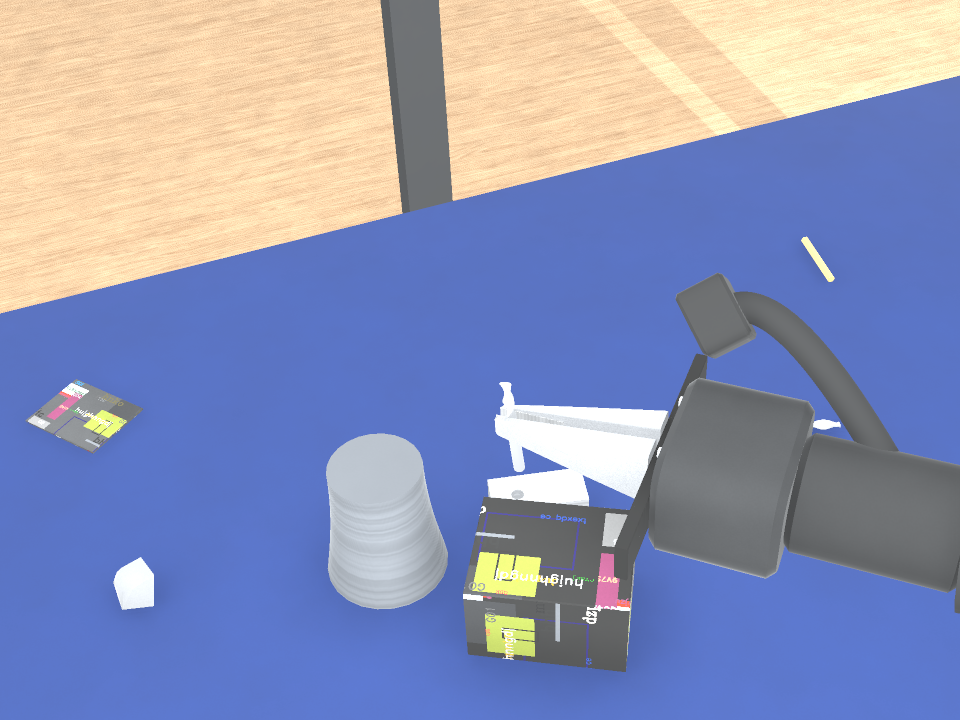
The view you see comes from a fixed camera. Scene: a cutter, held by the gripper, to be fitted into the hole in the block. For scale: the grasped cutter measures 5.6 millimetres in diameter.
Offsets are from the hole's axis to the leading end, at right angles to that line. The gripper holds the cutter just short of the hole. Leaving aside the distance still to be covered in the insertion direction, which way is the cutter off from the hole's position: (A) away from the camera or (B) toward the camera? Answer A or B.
B
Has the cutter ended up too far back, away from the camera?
No
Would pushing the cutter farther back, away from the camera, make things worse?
No
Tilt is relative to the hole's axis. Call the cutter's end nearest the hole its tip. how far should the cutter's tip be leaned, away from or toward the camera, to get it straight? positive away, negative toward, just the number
-10°
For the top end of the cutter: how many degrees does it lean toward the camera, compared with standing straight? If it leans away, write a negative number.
+10°
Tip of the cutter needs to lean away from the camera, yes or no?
No
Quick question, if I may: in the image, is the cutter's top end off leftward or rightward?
It is off 4° leftward.
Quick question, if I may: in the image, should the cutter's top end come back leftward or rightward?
It should come back 4° rightward.
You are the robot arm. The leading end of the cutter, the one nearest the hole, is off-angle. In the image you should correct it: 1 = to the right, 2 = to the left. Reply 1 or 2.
2
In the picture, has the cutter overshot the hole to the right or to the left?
It has overshot to the right.
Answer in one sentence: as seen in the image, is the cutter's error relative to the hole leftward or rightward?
Its error is rightward.
